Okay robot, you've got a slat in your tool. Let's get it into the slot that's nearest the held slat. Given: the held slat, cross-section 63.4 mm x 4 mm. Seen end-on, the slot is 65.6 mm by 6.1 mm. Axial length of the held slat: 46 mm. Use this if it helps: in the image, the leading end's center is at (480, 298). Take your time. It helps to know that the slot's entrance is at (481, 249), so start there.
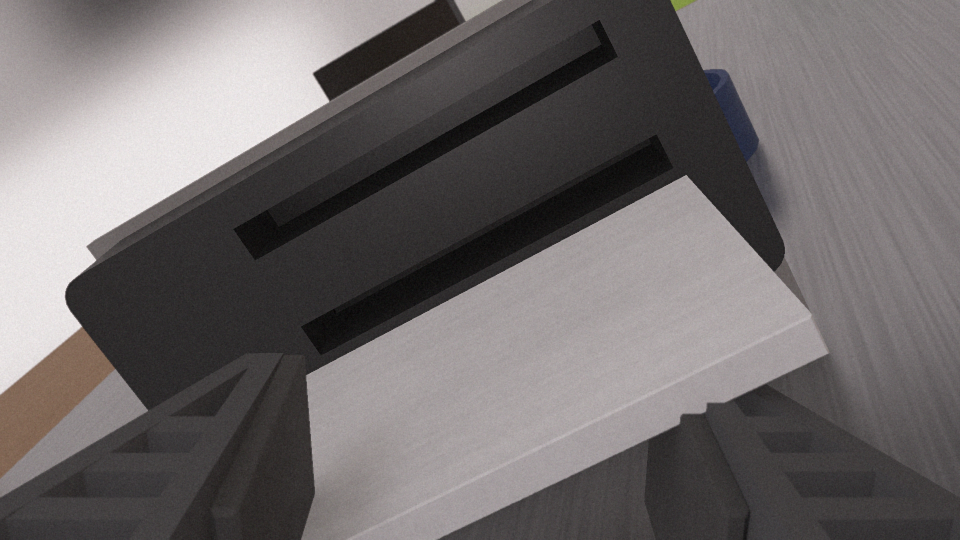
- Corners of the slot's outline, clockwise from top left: (300, 326), (656, 134), (673, 168), (320, 355)
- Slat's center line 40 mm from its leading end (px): (480, 460)
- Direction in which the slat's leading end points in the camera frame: [0.00, -0.35, 0.94]
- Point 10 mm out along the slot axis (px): (481, 271)
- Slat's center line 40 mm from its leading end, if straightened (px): (482, 459)
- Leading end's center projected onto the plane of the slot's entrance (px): (479, 244)
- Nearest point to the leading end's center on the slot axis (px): (482, 304)
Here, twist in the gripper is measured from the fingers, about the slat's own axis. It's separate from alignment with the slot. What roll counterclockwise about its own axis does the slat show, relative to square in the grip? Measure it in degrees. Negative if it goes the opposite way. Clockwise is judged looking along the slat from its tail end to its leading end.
29
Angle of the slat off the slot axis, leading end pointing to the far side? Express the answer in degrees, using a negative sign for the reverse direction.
0
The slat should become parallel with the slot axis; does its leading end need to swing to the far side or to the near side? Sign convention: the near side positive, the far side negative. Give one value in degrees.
0
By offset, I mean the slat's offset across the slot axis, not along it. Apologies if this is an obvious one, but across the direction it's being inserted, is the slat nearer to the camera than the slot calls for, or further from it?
nearer
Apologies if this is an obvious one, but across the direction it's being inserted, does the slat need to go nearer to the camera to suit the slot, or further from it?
further
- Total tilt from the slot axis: 0°
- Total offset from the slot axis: 0.9 mm
